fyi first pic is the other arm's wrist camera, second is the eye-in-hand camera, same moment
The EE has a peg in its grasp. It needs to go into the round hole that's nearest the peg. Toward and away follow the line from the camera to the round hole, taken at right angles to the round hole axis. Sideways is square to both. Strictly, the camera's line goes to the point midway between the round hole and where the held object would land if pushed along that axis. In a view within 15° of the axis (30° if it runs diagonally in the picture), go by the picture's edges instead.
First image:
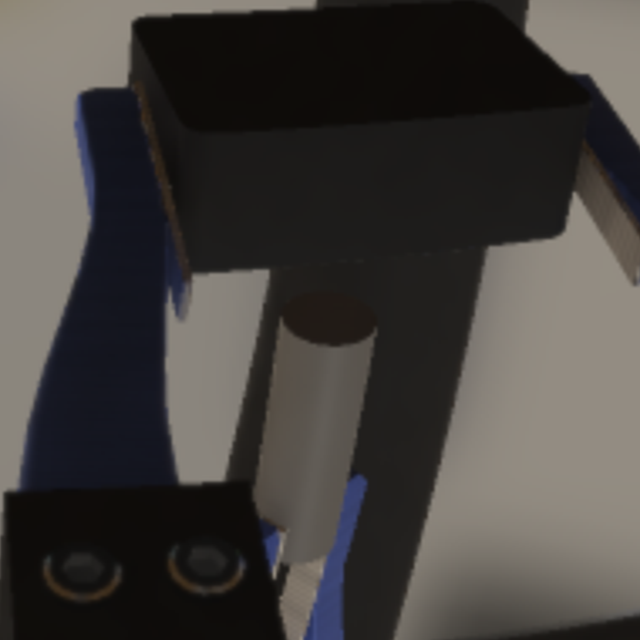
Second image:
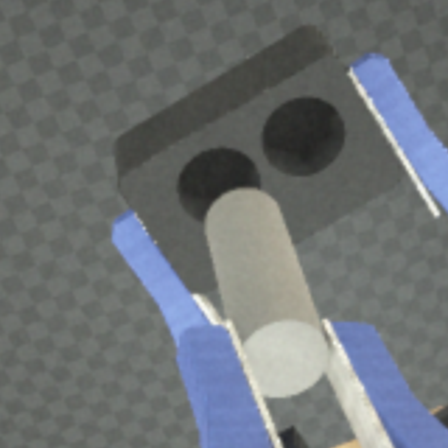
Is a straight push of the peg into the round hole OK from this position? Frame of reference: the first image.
Not yet. Shift the peg 4.4 mm right and 2.3 mm closer to the camera. Then guide it straight in.
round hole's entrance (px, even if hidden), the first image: [388, 171]
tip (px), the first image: [329, 318]
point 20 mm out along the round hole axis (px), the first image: [365, 315]
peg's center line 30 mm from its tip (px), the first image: [298, 497]
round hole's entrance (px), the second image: [219, 186]
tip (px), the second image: [243, 223]
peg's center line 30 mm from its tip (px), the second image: [275, 330]
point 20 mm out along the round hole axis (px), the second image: [235, 242]
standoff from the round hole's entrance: 22.7 mm
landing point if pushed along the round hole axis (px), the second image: [223, 161]
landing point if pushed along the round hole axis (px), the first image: [353, 157]
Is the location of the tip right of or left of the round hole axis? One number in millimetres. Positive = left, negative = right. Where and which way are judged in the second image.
-2.1
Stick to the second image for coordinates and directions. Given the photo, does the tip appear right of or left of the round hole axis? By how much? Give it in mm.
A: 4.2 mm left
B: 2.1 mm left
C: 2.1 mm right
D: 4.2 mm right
C
